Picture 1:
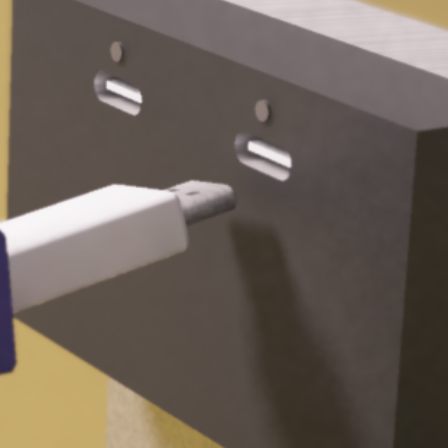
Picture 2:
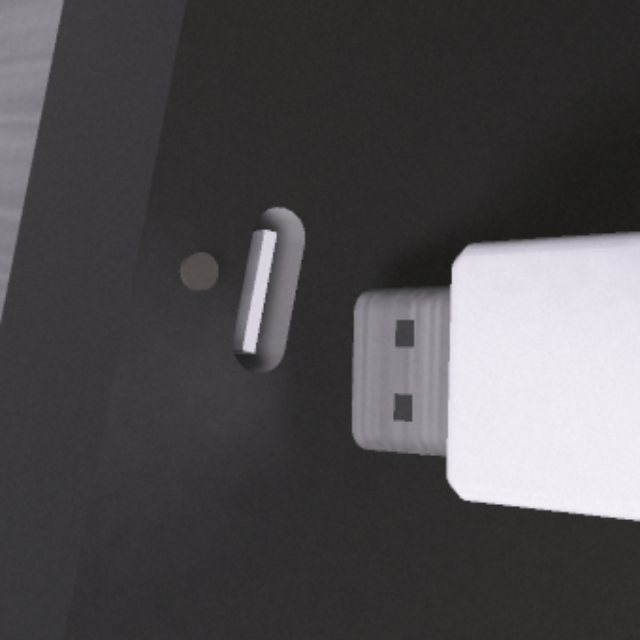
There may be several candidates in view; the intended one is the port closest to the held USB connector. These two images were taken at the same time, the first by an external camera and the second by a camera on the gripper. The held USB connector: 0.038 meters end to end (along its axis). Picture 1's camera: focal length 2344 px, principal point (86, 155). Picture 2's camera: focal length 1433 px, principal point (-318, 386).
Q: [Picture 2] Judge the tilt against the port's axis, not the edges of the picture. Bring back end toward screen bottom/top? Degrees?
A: Toward screen top, 2°
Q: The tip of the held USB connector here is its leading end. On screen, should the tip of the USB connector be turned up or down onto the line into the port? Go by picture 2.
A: down
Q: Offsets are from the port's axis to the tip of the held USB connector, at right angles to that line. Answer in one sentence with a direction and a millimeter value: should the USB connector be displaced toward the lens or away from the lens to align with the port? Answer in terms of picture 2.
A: It should be displaced 3.4 mm toward the lens.
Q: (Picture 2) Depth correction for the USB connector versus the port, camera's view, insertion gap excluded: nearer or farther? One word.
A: nearer
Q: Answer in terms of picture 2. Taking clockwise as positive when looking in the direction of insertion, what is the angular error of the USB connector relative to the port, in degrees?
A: -12°
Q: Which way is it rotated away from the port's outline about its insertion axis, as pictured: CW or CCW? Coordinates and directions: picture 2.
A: CCW
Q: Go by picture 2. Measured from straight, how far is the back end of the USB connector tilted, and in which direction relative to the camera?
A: 9°, away from the camera
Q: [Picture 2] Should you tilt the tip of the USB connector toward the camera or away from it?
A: away
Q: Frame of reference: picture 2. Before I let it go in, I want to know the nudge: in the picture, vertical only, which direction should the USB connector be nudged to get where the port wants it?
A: Up
